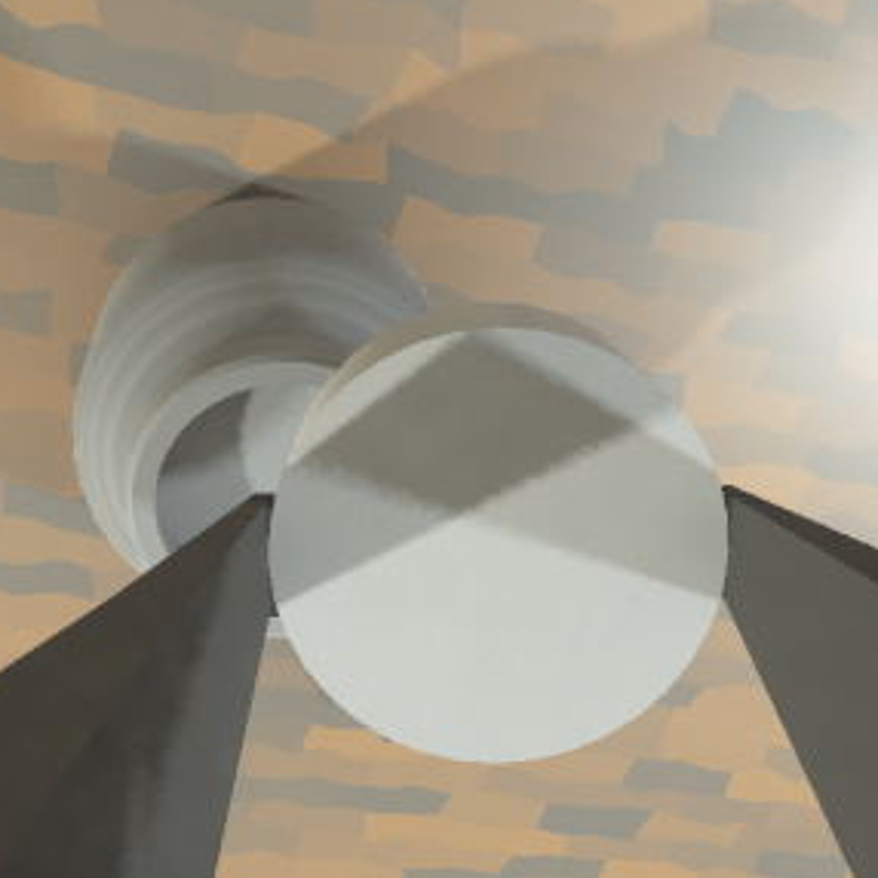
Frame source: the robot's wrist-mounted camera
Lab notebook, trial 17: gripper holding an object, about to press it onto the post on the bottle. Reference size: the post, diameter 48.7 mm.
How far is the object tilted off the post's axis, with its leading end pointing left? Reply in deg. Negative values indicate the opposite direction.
-6
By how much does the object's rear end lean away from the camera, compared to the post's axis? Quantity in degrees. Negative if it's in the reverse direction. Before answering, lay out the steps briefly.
If it were straight, the object would be seen about 28° from end-on
It's seen about 17° from end-on
Its rear end leans 28 - 17 = 11° closer to the camera, so its leading end points farther from the camera
=> -11
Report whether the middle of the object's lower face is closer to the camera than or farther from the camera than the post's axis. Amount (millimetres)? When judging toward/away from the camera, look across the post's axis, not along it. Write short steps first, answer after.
Leading end at [488, 504], post at [286, 505]
Gap along the axis ≈ 31.8 mm
Pushed straight on, it lands at [448, 414]
Its miss has a component of 48.5 px closer to the camera
Scale that way ≈ 5.95 px/mm
Offset = 48.5 / 5.95 = 8.2 mm
=> 8.2 mm closer
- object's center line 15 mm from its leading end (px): [495, 541]
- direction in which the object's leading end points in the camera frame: [-0.01, -0.31, 0.95]
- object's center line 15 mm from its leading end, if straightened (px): [512, 559]
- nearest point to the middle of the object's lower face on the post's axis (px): [296, 610]
